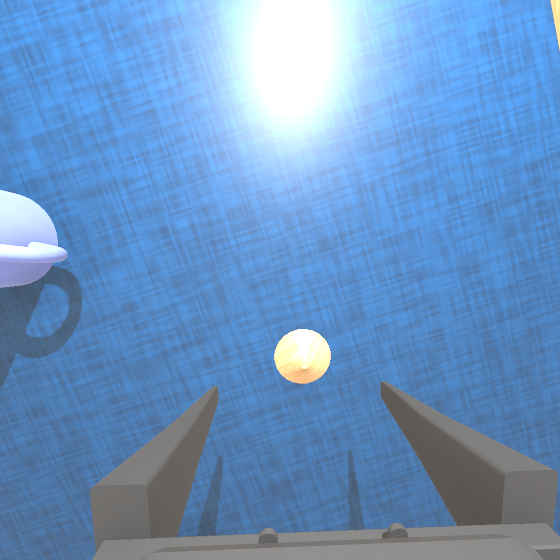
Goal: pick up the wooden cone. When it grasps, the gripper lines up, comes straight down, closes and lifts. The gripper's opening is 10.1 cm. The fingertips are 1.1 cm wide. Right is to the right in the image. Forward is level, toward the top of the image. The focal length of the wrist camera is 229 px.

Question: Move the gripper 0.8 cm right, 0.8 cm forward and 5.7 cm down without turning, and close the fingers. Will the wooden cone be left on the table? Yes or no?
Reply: Yes

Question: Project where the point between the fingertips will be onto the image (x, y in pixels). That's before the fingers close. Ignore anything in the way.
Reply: (302, 344)

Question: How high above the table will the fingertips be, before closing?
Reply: 1.2 cm

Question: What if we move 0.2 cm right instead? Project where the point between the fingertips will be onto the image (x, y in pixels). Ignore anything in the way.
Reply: (302, 391)

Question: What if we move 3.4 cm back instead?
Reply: (299, 441)
